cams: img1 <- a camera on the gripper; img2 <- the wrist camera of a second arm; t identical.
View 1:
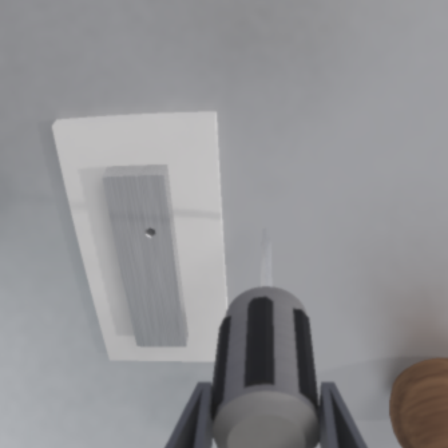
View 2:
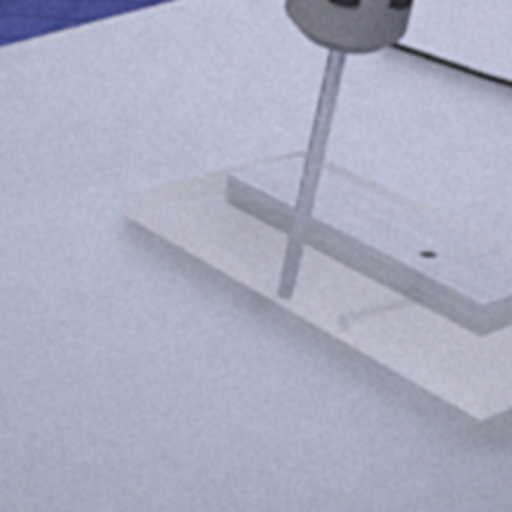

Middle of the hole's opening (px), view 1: [150, 232]
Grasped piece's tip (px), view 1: [266, 231]
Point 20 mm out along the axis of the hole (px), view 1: [140, 269]
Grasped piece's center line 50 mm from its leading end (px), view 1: [266, 306]
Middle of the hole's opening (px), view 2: [428, 254]
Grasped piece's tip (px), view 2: [284, 295]
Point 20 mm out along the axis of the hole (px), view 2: [437, 162]
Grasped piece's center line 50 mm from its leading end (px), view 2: [336, 60]
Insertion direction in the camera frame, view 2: [-0.07, 0.92, 0.39]
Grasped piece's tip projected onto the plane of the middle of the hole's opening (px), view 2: [284, 306]
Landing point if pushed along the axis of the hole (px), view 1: [266, 227]

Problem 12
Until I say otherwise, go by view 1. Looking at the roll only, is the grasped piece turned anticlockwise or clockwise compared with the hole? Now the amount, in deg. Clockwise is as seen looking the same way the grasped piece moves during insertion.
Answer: Unclear from this view: somewhere between 21° clockwise and 22° anticlockwise. A closer look or another angle would help.

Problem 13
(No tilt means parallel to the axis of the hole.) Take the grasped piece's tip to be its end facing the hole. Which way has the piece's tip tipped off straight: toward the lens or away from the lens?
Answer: Away from the lens, by 13°.

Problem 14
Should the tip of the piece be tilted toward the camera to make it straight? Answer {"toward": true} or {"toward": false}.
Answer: {"toward": true}

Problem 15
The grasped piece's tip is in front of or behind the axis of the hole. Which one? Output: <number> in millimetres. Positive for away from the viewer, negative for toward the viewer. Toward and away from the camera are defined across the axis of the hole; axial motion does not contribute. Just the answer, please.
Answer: -10

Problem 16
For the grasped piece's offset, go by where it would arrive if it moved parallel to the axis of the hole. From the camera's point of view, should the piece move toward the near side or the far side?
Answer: Toward the far side.

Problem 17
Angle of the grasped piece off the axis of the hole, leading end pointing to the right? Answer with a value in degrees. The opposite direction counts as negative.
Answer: 1

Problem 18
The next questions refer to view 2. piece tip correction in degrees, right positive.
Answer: 8
